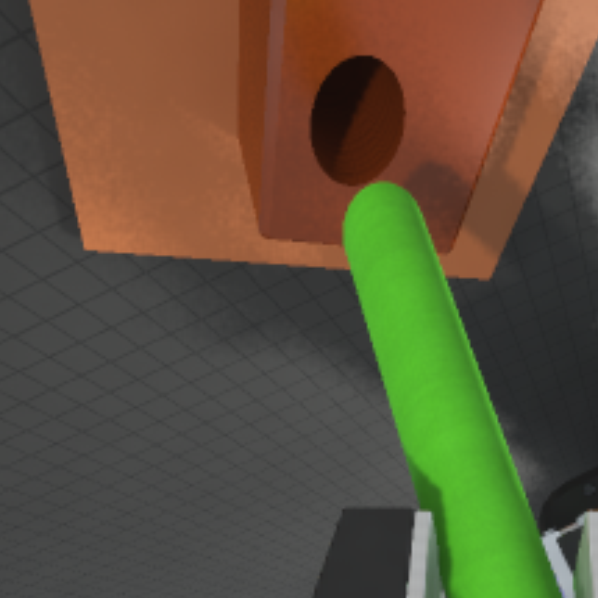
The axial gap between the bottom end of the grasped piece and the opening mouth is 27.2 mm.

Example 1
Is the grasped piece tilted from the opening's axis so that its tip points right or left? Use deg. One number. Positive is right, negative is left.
0
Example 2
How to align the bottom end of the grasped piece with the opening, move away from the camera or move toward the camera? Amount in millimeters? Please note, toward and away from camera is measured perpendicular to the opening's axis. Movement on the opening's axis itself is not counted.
3 mm toward
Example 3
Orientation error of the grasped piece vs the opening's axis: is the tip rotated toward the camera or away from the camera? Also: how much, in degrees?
0°
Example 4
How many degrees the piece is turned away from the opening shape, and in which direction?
17° counterclockwise
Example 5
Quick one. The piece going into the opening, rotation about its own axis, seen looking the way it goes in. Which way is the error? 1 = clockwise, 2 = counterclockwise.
2
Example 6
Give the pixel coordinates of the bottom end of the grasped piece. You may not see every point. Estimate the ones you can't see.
x=384, y=238
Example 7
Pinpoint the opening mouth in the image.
x=358, y=126
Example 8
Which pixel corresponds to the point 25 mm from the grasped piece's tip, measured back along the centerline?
x=419, y=343
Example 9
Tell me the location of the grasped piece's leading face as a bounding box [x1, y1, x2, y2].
[343, 182, 424, 285]
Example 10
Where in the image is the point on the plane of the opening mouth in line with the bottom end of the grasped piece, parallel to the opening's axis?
x=353, y=141
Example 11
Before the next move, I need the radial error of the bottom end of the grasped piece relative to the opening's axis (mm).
3
